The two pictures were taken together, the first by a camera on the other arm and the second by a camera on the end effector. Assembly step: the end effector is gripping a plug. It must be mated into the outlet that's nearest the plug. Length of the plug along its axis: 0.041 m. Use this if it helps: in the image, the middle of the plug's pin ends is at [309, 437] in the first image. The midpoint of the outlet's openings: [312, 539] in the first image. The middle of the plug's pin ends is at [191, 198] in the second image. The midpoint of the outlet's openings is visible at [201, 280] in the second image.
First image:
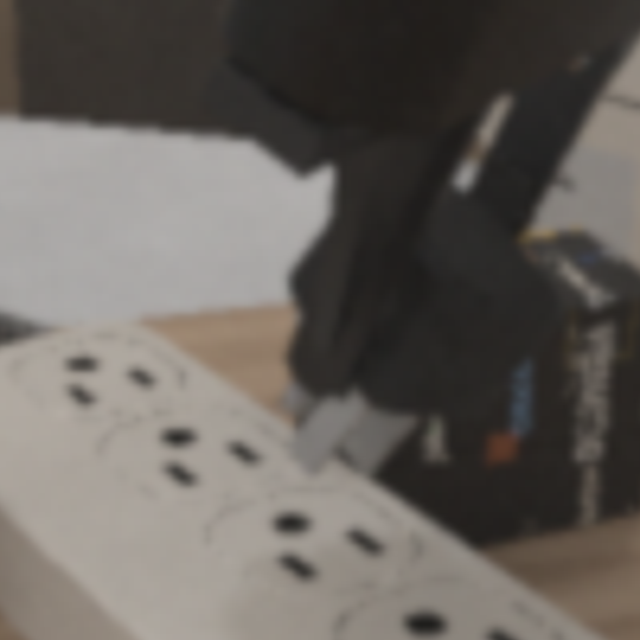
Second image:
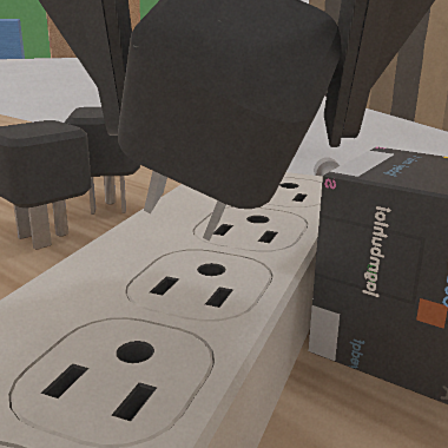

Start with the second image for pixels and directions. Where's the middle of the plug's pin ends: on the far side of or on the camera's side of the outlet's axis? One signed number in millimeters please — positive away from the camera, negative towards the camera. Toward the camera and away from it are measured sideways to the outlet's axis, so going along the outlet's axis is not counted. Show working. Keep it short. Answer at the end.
The second image: bottom at [191, 198], outlet at [201, 280]
The first image: bottom at [309, 437], outlet at [312, 539]
Let g be the gap along the axis, d the offset away from the second image's camera, and s the offset to the right in the second image
s ≈ -1.8 mm
In the second image it looks 16.7 mm out along the axis: 0.89 g + 0.46 d = 16.7
In the first image it looks -0.6 mm across the axis (right is positive): -0.86 d + 0.51 s = -0.6
Solving: g = 19.0 mm, d = -0.4 mm
Final answer: -0.4
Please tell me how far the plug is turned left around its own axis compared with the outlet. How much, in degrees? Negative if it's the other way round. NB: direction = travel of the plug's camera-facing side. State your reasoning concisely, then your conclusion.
Across its bottom, its midline runs from [160, 184] to [223, 213]
Matched to the outlet, that would run from [162, 182] to [222, 215]
So it's rolled about 5° right
Final answer: -5
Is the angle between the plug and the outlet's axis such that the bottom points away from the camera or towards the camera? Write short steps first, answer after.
If it were straight, the plug would be seen about 71° from end-on
It's seen about 40° from end-on
Its back end leans 71 - 40 = 31° towards the camera, so its bottom points away from the camera
Final answer: Away
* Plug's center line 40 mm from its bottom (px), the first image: [469, 242]
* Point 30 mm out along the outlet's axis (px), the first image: [314, 366]
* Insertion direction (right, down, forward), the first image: [-0.01, 0.92, 0.38]
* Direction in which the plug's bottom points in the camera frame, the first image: [-0.56, 0.73, 0.39]
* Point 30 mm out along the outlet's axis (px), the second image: [200, 145]
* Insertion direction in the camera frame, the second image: [0.00, 0.93, 0.37]
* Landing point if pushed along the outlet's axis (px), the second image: [192, 281]
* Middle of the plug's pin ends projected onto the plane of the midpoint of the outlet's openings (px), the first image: [308, 545]
